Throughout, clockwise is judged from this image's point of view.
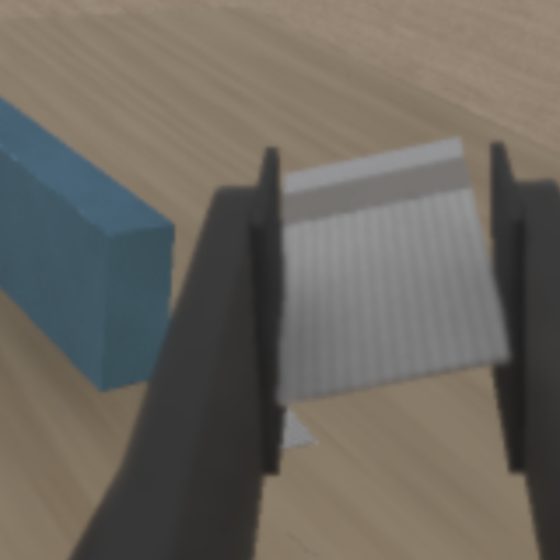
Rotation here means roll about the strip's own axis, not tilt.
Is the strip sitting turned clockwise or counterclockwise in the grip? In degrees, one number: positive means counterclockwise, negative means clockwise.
11
